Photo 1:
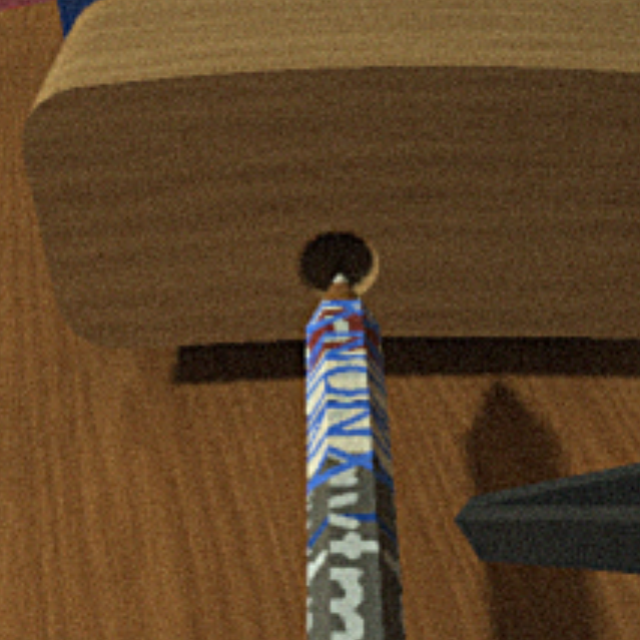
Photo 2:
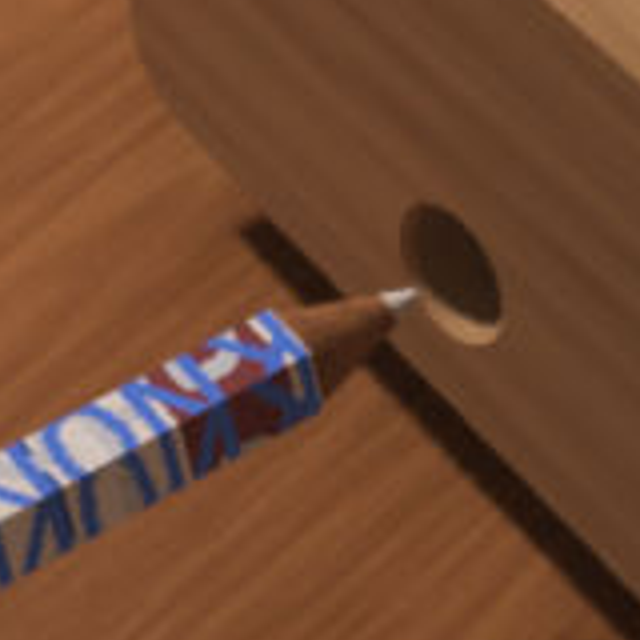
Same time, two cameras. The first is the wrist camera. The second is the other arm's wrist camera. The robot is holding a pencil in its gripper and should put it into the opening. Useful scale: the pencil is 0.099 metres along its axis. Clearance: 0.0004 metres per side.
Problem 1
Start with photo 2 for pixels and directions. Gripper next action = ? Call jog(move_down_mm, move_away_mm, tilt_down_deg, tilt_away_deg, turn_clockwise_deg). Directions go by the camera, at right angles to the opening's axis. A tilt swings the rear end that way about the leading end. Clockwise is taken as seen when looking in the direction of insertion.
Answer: jog(-0.2, 0.3, 0, 0, 0)
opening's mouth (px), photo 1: [337, 265]
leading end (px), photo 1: [340, 277]
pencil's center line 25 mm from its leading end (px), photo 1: [346, 384]
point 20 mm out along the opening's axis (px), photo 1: [341, 345]
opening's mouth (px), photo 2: [450, 274]
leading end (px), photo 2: [415, 295]
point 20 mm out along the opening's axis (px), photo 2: [235, 390]
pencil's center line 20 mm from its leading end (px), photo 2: [197, 413]
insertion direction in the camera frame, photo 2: [0.82, -0.42, 0.40]
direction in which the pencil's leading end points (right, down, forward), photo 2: [0.82, -0.42, 0.40]
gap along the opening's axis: 3.6 mm
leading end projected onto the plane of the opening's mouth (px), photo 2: [453, 275]
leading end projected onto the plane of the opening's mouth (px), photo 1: [339, 264]
